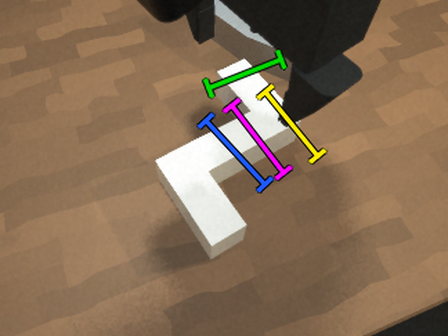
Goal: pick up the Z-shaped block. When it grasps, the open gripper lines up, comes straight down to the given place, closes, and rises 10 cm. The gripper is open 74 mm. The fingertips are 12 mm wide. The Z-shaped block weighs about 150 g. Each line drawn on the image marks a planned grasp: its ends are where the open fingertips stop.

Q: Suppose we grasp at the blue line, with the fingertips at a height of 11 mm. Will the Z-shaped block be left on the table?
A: No.
